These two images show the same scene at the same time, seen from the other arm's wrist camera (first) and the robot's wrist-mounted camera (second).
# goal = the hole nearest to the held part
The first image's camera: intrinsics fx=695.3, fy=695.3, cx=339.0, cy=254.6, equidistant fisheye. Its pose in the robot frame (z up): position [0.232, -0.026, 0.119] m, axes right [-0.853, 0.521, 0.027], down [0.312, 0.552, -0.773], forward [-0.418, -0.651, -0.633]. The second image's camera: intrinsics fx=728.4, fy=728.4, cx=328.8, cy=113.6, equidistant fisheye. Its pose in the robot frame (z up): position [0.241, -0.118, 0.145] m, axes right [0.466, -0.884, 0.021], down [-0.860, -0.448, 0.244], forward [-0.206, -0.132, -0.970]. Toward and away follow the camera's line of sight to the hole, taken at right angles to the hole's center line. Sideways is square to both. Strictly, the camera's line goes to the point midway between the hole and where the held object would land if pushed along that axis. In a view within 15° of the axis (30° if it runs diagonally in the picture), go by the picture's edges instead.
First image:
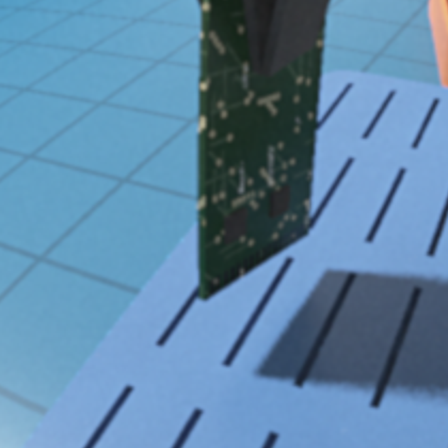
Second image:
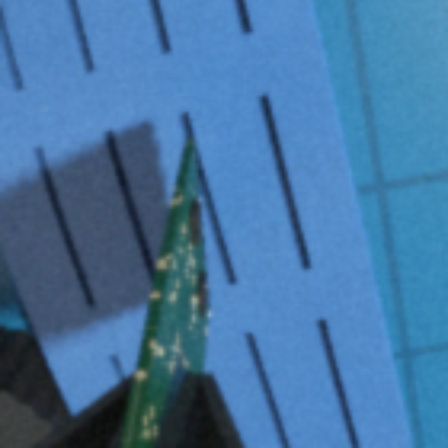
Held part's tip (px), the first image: x=258, y=264
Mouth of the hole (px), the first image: x=260, y=307
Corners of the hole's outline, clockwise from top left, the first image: x=287, y=256, x=295, y=258, x=229, y=367, x=220, y=364
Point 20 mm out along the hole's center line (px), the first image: x=255, y=231
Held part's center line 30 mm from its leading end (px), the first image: x=264, y=119
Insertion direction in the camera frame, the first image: [-0.03, 0.77, 0.63]
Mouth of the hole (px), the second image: x=208, y=202
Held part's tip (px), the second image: x=198, y=227
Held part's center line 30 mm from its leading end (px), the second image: x=181, y=347
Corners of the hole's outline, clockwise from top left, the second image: x=178, y=114, x=187, y=112, x=237, y=283, x=228, y=285
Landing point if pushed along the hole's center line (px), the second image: x=207, y=202
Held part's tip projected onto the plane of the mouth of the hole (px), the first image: x=261, y=307
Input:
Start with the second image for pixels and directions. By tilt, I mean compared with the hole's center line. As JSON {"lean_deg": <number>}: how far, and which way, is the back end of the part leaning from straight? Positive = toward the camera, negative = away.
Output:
{"lean_deg": -10}
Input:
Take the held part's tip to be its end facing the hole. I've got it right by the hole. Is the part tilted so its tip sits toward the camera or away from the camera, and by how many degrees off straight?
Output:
Tip toward the camera, 10°
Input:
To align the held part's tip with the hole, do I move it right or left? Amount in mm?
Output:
0 mm
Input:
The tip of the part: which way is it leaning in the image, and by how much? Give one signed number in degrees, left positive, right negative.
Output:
7°
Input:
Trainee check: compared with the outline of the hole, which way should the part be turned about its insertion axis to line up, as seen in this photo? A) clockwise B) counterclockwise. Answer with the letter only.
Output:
B
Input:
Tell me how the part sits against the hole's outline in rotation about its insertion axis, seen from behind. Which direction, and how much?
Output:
Clockwise, 13 degrees
